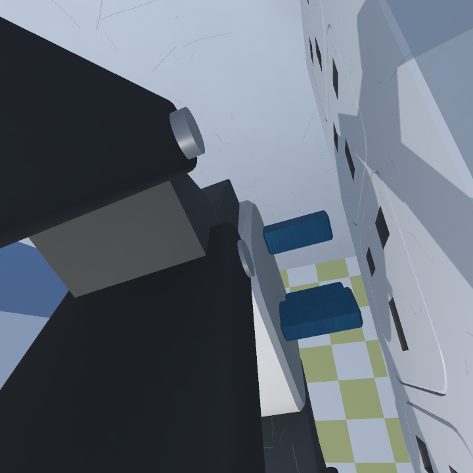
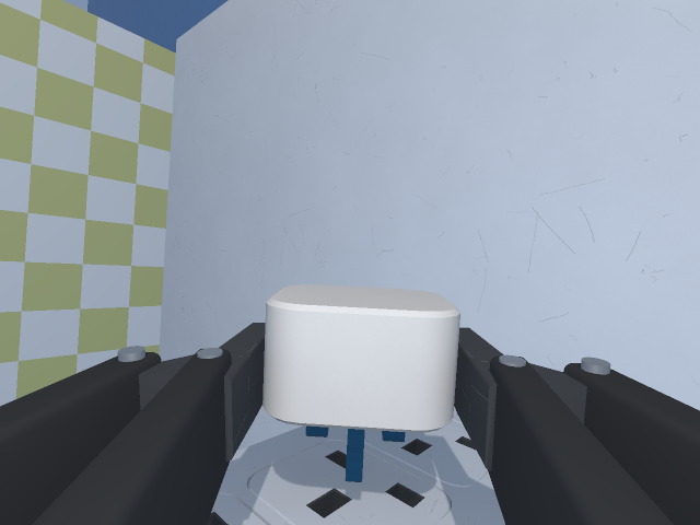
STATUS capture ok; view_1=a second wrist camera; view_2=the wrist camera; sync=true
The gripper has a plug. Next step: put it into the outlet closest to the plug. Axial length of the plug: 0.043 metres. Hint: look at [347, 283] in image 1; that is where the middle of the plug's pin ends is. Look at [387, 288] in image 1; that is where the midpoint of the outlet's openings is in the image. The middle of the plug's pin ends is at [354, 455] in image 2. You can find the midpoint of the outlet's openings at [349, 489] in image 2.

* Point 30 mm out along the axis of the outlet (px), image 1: [252, 307]
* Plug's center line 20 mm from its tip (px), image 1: [263, 302]
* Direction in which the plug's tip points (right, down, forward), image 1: [0.95, -0.26, -0.20]
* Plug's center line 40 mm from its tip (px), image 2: [362, 306]
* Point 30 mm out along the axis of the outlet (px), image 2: [360, 375]
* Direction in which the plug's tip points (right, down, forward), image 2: [-0.05, 1.00, 0.07]
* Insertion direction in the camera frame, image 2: [-0.10, 1.00, 0.02]
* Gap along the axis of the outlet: 7.6 mm
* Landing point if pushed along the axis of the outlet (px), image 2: [351, 483]
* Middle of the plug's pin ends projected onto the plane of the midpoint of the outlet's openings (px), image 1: [383, 278]
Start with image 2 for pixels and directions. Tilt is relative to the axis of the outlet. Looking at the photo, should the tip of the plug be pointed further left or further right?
It should be pointed further left.
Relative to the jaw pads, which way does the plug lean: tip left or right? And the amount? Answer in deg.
Left, 1.9°
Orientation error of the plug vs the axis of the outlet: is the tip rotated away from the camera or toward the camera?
Away
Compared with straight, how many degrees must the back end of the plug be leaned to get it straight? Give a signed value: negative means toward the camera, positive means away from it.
+3.2°
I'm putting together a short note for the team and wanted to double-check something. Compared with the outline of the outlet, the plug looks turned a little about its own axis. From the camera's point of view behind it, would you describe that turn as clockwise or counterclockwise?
Counterclockwise
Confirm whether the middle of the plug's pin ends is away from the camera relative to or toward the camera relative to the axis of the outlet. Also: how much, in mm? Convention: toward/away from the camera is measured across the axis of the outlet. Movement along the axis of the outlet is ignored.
Away, 2.9 mm
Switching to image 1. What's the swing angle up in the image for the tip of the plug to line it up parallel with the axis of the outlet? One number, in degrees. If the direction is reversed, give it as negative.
-4.0
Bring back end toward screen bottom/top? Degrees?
Toward screen top, 4.0°
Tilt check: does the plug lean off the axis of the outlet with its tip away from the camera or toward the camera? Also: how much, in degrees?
Away, 0.8°
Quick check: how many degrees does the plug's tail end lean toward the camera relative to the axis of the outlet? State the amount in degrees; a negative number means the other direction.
0.8
